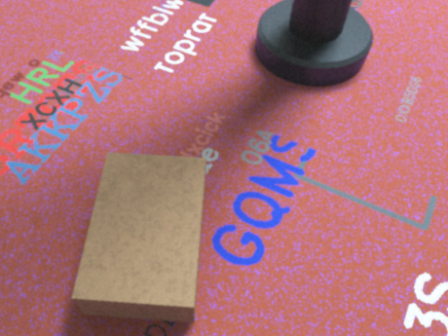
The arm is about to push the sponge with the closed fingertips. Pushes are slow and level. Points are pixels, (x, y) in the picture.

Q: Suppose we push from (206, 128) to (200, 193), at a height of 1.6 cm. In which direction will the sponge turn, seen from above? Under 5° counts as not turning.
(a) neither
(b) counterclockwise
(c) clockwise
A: c
